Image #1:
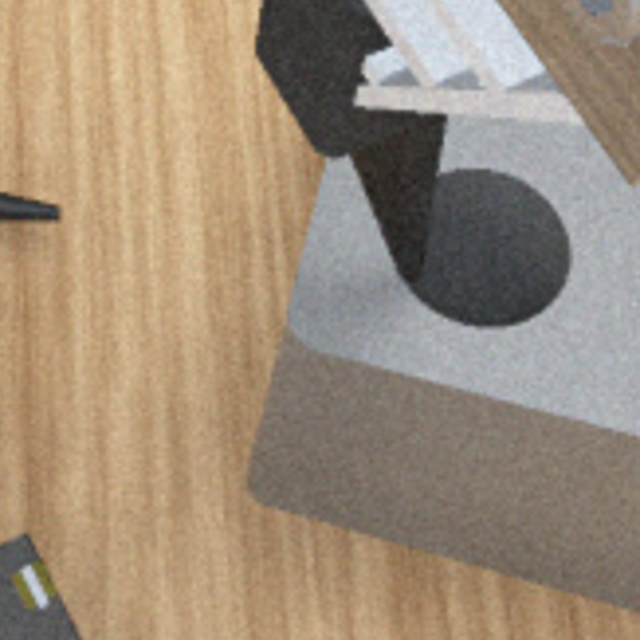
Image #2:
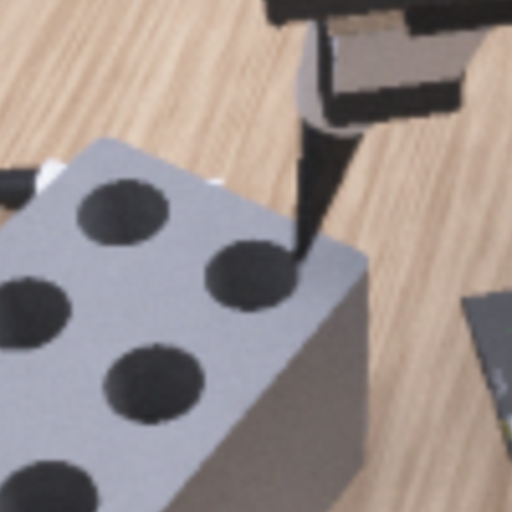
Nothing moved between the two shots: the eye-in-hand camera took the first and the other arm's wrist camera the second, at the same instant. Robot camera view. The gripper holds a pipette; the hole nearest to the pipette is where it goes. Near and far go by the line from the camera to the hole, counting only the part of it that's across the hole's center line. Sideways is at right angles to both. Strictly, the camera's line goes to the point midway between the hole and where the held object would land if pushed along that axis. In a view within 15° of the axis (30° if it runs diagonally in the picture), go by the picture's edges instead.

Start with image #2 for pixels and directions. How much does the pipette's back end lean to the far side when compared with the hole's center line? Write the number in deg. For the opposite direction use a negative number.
-8

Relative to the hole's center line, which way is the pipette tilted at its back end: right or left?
right

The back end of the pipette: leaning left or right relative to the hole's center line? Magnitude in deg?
10° right

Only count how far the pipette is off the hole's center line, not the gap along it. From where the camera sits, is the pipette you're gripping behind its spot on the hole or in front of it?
Behind

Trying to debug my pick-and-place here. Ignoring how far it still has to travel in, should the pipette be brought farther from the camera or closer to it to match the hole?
Closer
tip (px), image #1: (409,271)
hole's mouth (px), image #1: (480,246)
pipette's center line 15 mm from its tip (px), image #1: (401,197)
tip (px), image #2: (299,258)
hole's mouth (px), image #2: (252,274)
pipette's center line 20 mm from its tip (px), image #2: (316,190)
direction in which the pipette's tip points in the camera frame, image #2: [-0.13, 0.48, 0.87]
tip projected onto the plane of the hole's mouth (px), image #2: (299,268)
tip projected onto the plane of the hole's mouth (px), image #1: (405,281)

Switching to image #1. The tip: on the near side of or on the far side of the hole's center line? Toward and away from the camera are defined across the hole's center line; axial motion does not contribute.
near side

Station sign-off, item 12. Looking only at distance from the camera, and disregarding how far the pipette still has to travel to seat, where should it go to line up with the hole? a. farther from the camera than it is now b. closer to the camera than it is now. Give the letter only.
a
